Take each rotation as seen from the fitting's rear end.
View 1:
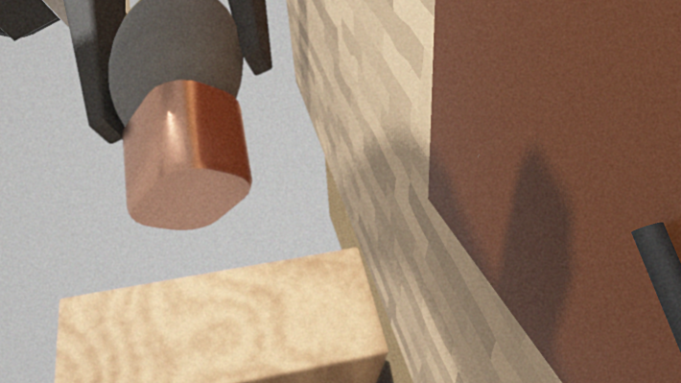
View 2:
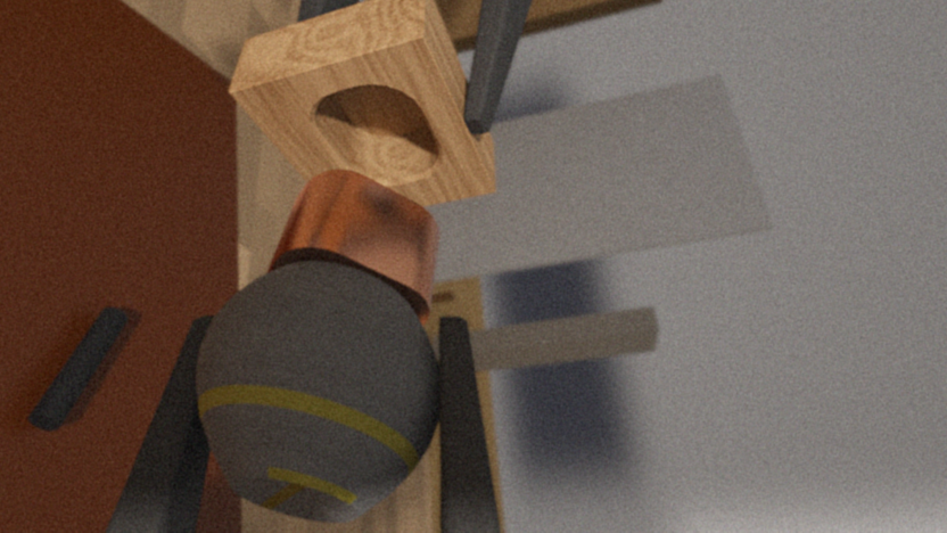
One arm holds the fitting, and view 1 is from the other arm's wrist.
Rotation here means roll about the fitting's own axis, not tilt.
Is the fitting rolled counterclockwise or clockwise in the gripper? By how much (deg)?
32 deg clockwise
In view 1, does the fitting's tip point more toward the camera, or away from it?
toward
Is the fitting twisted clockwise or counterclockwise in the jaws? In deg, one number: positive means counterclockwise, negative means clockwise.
-32
